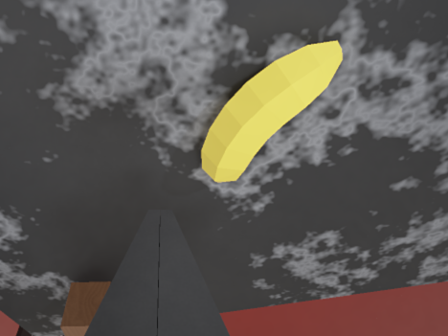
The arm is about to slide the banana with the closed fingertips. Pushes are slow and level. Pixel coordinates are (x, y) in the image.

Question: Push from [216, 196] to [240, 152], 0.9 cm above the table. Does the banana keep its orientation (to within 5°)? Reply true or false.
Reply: true
